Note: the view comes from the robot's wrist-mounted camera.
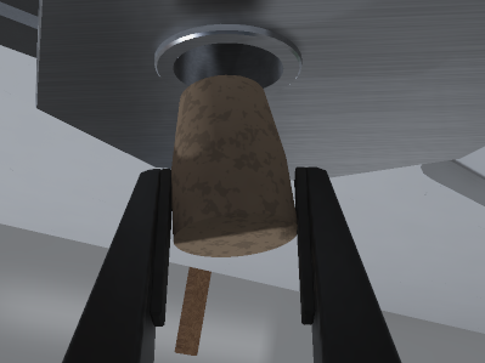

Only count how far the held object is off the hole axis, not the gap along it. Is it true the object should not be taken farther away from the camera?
No
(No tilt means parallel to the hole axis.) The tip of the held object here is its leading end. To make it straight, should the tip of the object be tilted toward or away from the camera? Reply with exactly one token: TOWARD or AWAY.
TOWARD
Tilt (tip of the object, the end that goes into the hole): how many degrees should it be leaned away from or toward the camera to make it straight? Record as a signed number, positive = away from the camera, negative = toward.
-8°
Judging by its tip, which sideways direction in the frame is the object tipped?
Left
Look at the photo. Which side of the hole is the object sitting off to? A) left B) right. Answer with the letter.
A
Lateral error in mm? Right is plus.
-1.0 mm
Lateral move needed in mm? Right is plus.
1.0 mm
